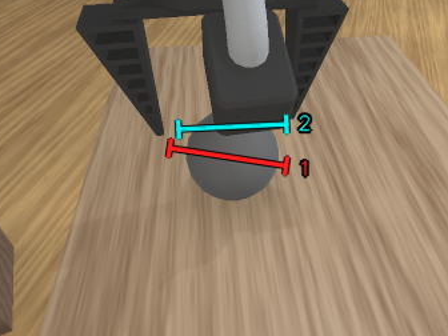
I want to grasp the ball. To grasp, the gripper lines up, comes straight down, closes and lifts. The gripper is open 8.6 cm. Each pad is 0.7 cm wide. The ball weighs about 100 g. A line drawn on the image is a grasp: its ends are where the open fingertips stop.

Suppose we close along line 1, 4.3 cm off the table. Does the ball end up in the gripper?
Yes
